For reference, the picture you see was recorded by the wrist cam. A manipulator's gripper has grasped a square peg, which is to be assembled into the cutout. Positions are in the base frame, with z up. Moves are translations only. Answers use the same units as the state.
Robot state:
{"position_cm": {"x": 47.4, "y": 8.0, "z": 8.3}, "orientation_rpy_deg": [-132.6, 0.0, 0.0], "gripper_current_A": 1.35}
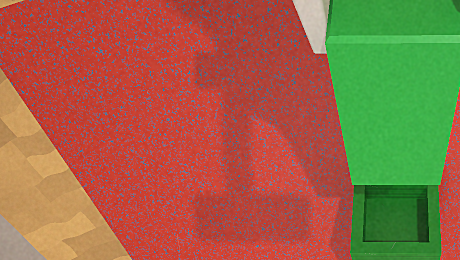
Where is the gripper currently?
{"x": 47.4, "y": 8.0, "z": 8.3}

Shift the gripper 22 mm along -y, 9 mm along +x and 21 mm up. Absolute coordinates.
{"x": 48.3, "y": 5.8, "z": 10.4}
